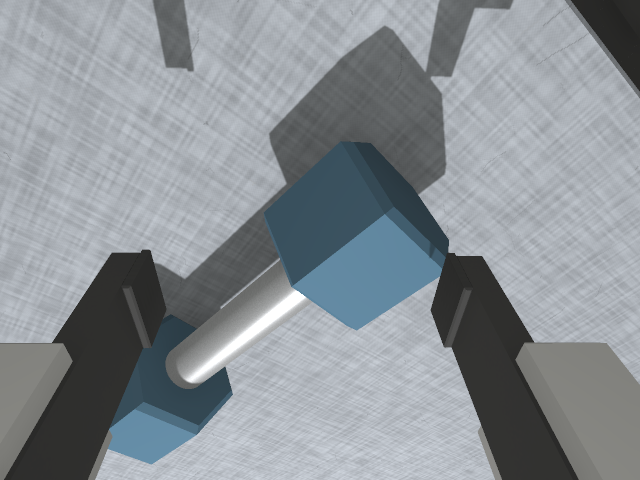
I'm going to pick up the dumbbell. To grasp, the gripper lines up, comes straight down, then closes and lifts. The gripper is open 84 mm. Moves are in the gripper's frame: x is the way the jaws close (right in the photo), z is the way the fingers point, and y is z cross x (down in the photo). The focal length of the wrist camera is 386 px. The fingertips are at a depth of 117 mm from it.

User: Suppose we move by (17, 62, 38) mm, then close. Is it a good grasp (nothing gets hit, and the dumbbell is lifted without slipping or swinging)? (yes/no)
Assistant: no
